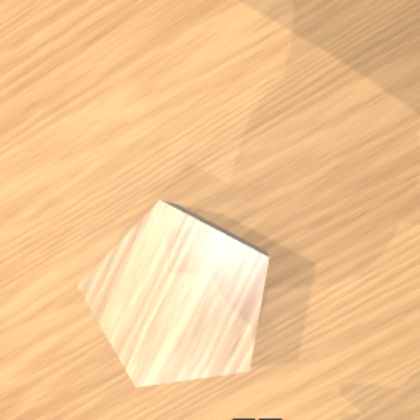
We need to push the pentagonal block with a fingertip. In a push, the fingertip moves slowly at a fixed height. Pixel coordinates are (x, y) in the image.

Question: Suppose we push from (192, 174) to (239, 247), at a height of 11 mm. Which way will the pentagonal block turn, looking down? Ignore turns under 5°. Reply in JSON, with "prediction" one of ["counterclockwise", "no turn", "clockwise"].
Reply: {"prediction": "clockwise"}
